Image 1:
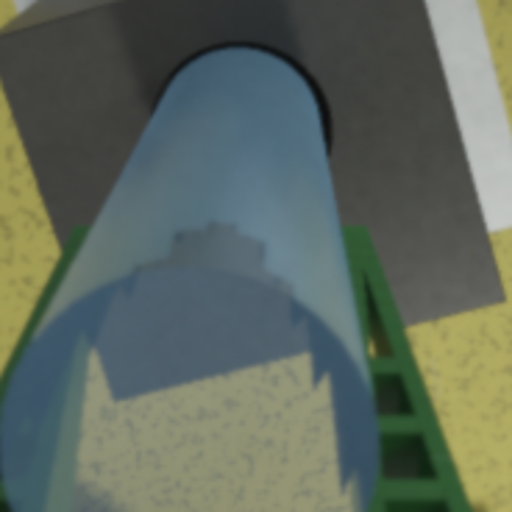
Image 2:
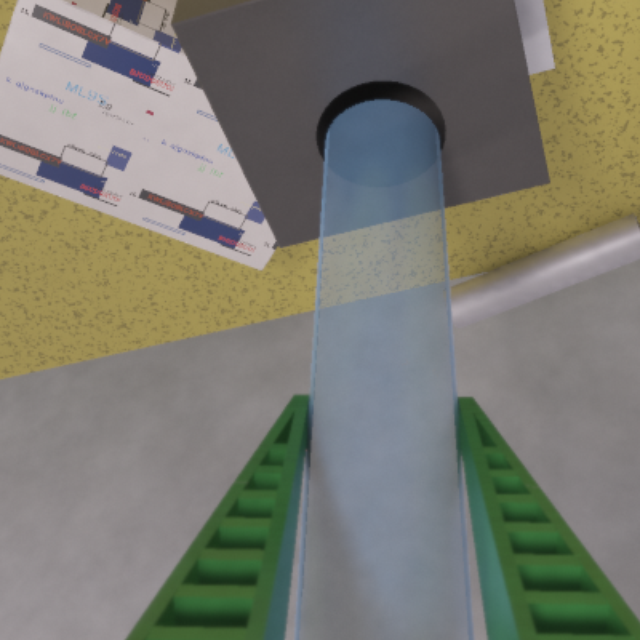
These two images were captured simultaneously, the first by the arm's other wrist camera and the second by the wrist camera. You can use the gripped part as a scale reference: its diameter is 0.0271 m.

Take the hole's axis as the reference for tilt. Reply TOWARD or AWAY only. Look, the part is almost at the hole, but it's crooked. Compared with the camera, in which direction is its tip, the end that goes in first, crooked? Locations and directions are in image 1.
AWAY
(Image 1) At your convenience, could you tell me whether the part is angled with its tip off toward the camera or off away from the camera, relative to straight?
Away
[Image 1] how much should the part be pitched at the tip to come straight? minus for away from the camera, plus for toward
+5.1°
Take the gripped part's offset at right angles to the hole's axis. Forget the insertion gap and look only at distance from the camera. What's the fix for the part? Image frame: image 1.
Move it away from the camera.
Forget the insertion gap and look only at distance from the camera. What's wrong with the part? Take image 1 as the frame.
Too close to the camera.
